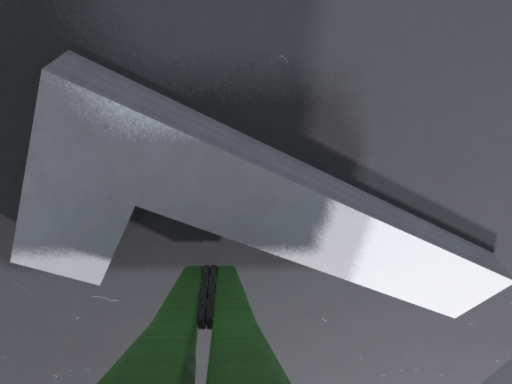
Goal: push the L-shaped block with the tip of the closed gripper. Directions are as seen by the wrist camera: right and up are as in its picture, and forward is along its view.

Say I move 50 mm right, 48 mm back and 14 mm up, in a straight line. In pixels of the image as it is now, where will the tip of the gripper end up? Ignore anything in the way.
[425, 254]

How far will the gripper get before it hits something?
All the way

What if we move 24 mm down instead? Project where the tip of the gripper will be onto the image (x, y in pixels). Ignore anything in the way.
[210, 338]

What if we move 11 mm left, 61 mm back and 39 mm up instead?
[88, 116]
